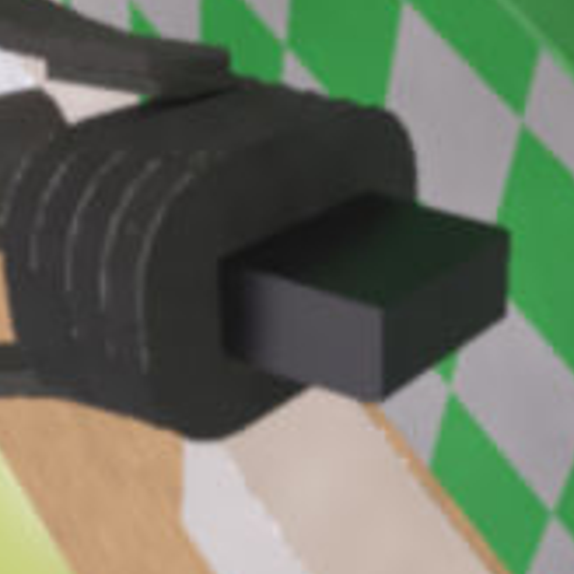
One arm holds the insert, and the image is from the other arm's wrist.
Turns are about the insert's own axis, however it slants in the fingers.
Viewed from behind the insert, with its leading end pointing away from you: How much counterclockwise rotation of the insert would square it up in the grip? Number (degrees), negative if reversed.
+8

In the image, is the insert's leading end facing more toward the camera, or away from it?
toward

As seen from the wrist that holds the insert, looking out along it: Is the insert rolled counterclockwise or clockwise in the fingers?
clockwise

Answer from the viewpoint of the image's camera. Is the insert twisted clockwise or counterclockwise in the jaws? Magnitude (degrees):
8° counterclockwise
